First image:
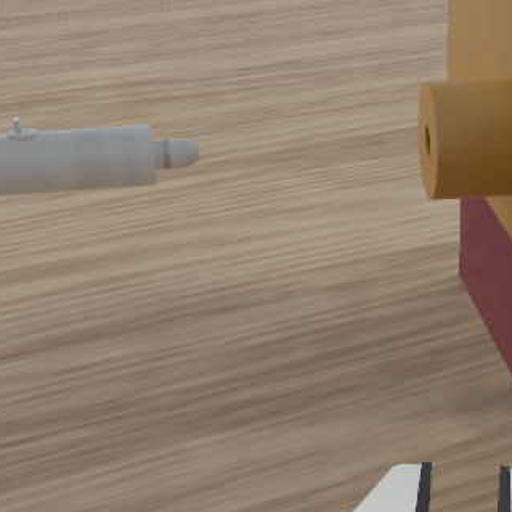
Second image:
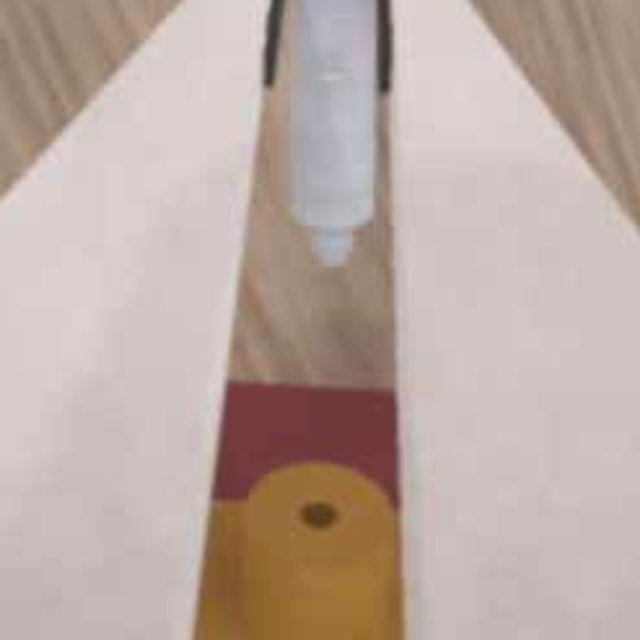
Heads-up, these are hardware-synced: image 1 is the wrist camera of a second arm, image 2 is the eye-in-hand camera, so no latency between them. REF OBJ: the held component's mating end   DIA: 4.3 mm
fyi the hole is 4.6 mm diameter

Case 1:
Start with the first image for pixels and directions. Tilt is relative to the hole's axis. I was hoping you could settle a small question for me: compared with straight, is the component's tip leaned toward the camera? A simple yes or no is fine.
No
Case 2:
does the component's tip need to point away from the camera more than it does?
no
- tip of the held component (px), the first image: [198, 152]
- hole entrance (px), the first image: [427, 141]
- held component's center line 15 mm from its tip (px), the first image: [97, 158]
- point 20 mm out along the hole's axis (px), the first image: [298, 147]
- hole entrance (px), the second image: [319, 513]
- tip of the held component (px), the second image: [332, 261]
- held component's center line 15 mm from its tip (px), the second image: [332, 141]
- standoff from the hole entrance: 35 mm
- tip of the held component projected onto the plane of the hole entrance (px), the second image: [319, 513]
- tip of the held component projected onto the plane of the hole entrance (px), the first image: [427, 141]
